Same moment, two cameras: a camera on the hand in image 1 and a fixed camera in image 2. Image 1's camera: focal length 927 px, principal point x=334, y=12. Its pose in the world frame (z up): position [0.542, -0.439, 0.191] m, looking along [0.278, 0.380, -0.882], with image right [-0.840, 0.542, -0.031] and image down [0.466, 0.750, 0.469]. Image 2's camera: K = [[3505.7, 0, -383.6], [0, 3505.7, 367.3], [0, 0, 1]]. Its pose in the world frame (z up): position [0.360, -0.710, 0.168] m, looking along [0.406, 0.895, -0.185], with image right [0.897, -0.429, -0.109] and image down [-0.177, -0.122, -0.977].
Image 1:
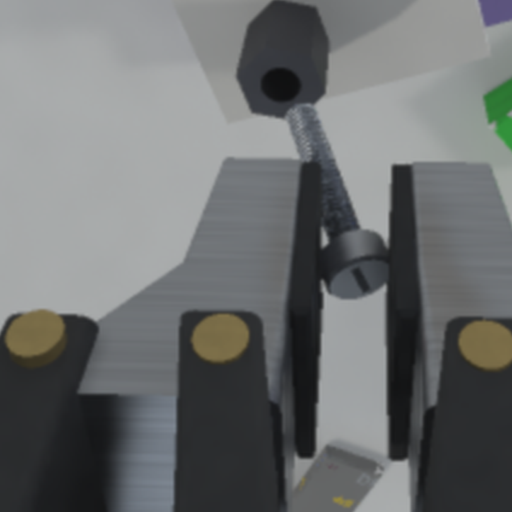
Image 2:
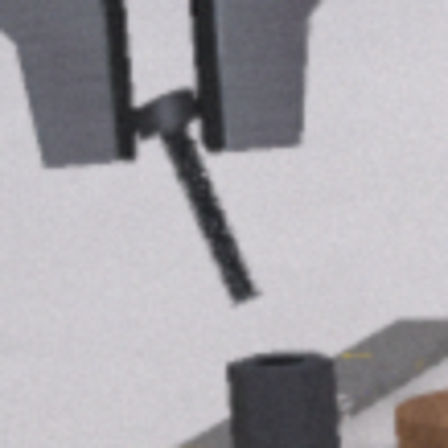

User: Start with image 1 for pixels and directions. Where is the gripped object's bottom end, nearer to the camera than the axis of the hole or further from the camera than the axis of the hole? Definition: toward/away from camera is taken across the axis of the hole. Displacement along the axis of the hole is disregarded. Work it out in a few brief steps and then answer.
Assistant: Image 1: tip at x=301, y=113, hole at x=280, y=85
Image 2: tip at x=246, y=301, hole at x=279, y=361
Let g be the gap along the axis, d the offset away from image 1's camera, and s the offset to the right in image 1
s ≈ 3.0 mm
In image 1 it looks 3.1 mm out along the axis: 0.54 g + 0.84 d - 0.02 s = 3.1
In image 2 it looks 6.9 mm out along the axis: 0.98 g + 0.2 d + 0.02 s = 6.9
Solving: g = 7.1 mm, d = -0.8 mm
Answer: Nearer

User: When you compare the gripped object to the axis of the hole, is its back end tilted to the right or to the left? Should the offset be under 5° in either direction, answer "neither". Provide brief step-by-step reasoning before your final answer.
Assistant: Tip at x=301, y=113
20 mm back along its center line: x=347, y=243
If it were straight, that would be at x=289, y=220
The difference has a component of 62.5 px to the right
At about 9.29 px/mm, that's 62.5 / 9.29 = 6.7 mm
Its back end leans asin(6.7 / 20) = 20° that way, so its tip points to the left
Answer: Right

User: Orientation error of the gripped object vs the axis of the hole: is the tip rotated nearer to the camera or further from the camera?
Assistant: Nearer
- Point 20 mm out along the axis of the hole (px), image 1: x=266, y=180
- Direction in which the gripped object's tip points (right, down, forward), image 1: [-0.28, -0.63, 0.72]
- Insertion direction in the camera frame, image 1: [0.03, -0.47, 0.88]
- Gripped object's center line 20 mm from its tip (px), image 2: x=176, y=138
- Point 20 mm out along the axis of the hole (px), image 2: x=266, y=185
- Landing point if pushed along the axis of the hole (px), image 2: x=251, y=364
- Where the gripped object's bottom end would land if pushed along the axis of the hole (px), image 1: x=304, y=82

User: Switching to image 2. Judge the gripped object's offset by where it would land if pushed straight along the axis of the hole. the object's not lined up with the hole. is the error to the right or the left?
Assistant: to the left

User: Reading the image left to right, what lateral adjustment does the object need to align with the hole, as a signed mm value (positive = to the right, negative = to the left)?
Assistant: +3.1 mm
